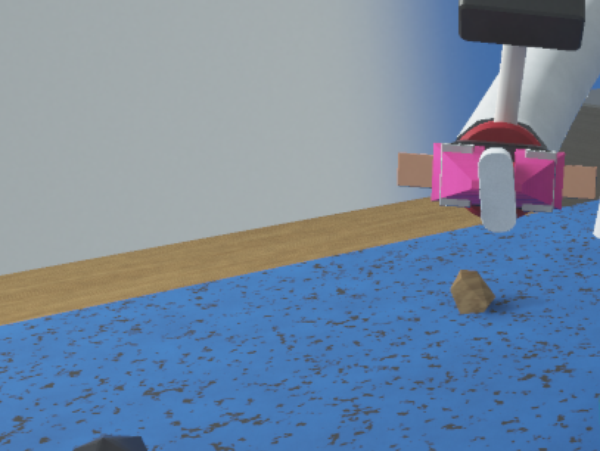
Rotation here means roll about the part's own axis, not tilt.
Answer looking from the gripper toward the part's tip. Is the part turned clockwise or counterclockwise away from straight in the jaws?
Clockwise
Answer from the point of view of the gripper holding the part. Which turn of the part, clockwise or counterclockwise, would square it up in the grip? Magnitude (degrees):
7° counterclockwise
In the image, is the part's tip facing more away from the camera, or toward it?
Toward
